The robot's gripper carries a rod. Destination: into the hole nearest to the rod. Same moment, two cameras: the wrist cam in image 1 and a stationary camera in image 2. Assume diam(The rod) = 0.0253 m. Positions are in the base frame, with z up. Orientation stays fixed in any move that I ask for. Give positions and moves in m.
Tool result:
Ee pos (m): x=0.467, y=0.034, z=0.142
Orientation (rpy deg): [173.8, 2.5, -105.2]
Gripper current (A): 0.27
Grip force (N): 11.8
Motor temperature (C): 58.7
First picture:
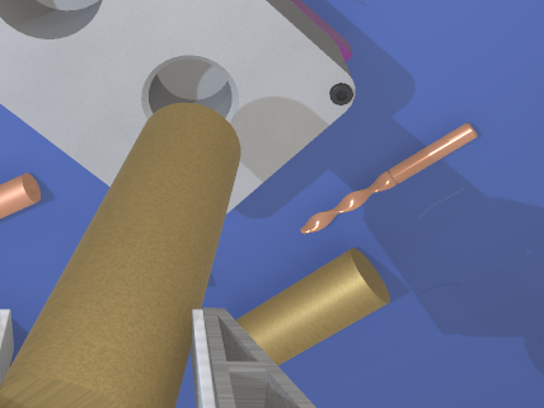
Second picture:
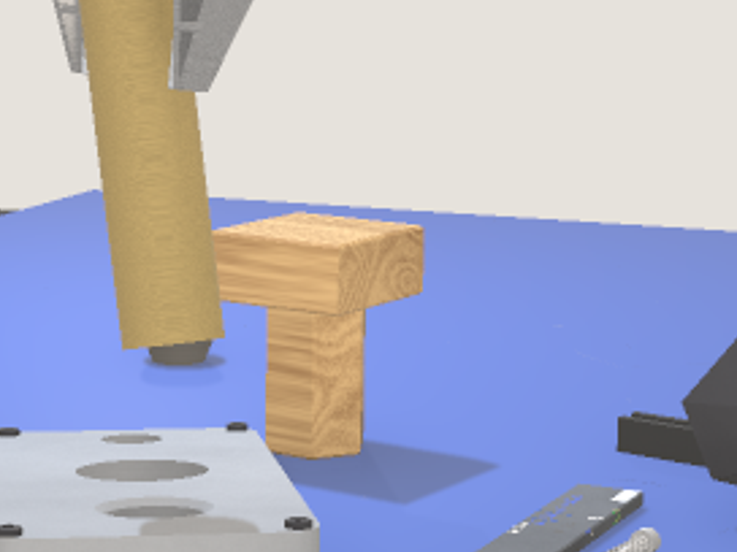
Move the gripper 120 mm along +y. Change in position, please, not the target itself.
x=0.000, y=0.120, z=0.000
